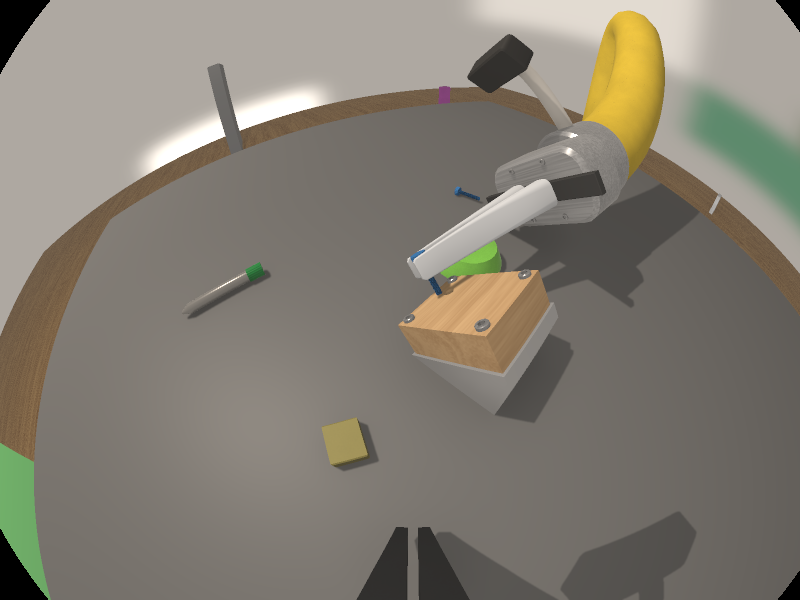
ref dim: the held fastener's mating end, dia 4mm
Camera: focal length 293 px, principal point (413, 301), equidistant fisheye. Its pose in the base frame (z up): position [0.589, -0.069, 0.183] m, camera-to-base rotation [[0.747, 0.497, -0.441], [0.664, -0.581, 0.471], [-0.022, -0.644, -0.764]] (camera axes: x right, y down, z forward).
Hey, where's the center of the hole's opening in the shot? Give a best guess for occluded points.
(449, 291)
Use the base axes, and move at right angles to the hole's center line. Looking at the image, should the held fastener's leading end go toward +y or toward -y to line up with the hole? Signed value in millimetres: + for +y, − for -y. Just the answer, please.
3.7
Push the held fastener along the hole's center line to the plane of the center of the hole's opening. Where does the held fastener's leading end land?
(440, 295)
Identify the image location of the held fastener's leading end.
(439, 293)
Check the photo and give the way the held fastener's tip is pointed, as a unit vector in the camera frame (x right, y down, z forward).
[0.48, 0.82, 0.31]
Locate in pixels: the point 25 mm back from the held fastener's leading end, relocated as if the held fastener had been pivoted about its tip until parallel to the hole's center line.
(420, 257)
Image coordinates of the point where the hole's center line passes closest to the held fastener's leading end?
(448, 290)
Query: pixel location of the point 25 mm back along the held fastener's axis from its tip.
(419, 257)
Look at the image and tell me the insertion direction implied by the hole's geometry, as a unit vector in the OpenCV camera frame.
[0.47, 0.81, 0.34]
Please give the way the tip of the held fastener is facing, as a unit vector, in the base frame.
[0.63, -0.01, -0.77]
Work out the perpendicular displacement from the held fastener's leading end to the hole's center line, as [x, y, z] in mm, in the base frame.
[3.5, 3.7, 2.6]
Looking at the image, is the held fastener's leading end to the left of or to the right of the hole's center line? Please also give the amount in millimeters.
Left, 5.5 mm
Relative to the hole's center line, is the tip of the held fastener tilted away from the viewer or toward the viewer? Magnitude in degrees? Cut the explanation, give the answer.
Toward, 2.0°
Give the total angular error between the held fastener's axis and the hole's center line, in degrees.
2.1°
